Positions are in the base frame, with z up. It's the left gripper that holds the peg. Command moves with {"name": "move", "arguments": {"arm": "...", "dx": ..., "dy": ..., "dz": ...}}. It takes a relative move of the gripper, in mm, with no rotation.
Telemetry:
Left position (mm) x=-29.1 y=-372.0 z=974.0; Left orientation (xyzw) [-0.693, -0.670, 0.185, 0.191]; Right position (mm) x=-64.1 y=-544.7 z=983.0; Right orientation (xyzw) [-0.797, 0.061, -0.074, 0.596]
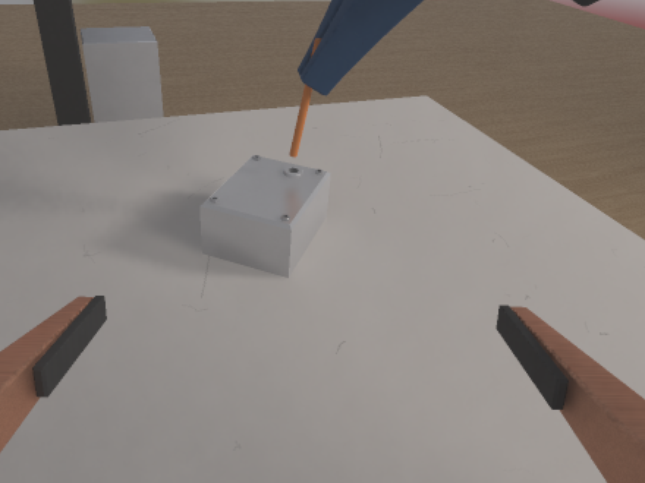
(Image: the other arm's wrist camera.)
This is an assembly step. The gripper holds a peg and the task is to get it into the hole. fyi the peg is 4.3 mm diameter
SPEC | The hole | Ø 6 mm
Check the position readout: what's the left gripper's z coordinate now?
974.0
